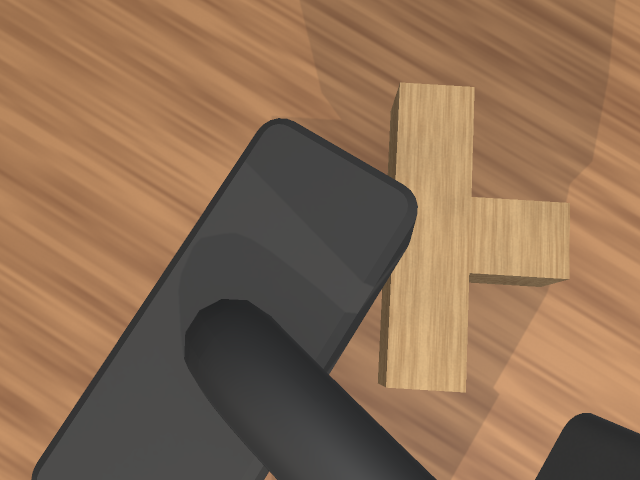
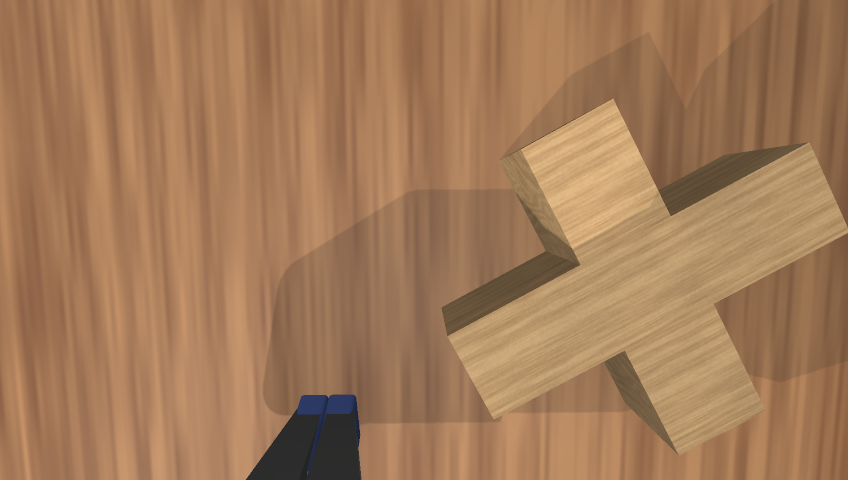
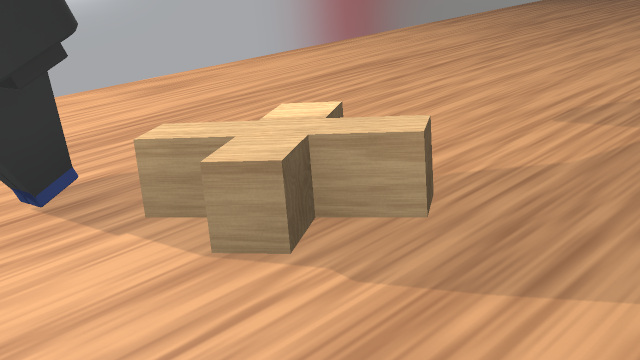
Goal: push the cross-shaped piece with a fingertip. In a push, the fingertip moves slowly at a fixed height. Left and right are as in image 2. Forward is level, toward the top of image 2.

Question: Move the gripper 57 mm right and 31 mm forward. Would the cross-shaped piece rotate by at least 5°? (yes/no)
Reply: no
